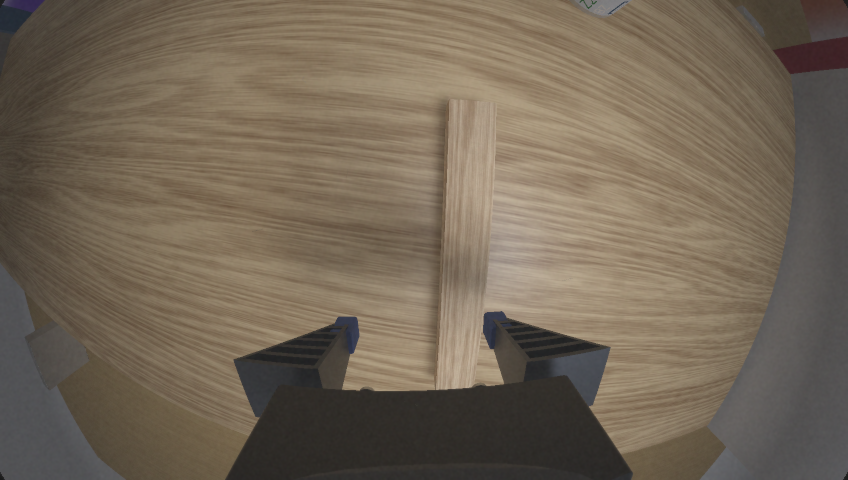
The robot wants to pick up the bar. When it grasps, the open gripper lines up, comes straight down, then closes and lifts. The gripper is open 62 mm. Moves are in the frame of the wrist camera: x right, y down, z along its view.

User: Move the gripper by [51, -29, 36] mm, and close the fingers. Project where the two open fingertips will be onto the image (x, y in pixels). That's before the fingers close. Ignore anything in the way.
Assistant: [455, 263] and [550, 258]

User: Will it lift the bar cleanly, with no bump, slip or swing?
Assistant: No.

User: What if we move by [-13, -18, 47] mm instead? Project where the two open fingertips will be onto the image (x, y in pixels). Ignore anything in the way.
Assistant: [354, 279] and [450, 276]

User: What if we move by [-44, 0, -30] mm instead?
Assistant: [250, 338] and [387, 344]

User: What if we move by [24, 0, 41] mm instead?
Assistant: [410, 309] and [507, 304]
